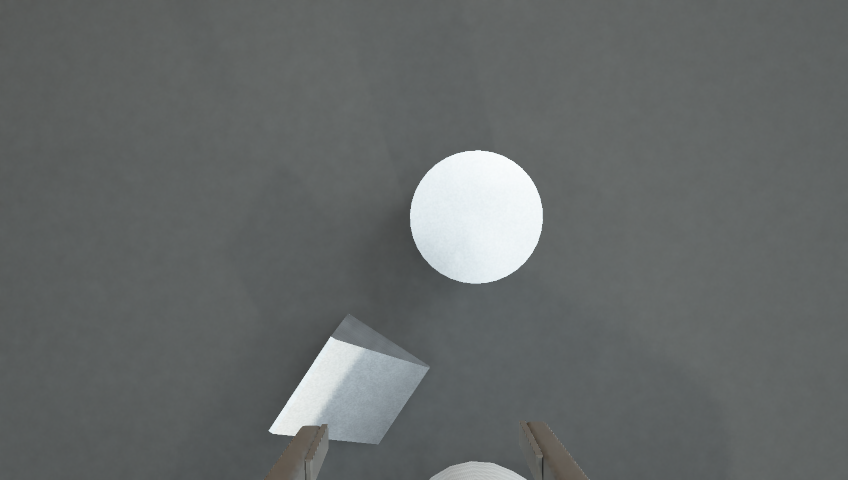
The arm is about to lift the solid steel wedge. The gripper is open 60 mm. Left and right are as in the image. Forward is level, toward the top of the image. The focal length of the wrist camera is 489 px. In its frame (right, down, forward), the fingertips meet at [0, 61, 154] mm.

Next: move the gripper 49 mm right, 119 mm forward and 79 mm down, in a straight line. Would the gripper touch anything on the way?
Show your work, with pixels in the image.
Path of the gripper's tip: [423, 433] to [527, 110]
Height above the table: 74 mm to -5 mm
After 81 mm, a finger hits the steel cylinder at [412, 222].
Answer: Yes
